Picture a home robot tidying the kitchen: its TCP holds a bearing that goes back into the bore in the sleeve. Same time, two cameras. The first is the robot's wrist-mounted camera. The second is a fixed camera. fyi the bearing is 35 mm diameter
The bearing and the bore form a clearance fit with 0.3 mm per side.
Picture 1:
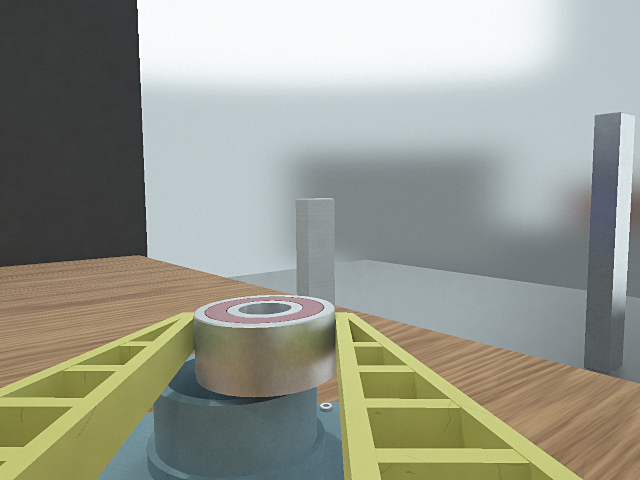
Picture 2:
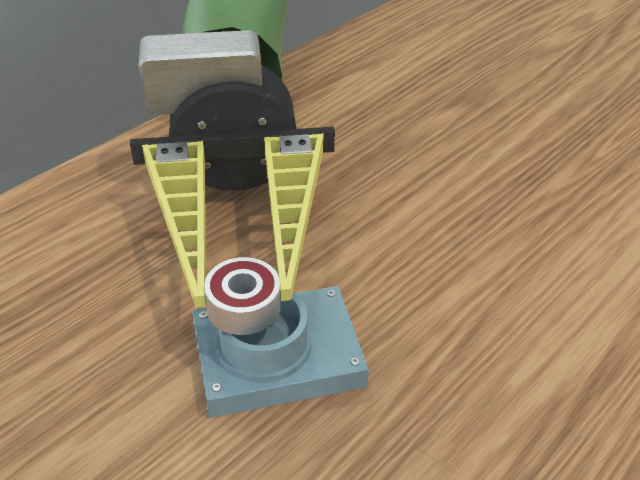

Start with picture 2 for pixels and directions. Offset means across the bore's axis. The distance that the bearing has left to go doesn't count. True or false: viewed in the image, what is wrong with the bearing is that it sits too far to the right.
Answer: False
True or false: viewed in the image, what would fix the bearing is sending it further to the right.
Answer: True
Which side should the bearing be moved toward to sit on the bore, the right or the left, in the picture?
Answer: right
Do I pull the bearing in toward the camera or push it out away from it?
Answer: Pull it in toward the camera, 5 mm.
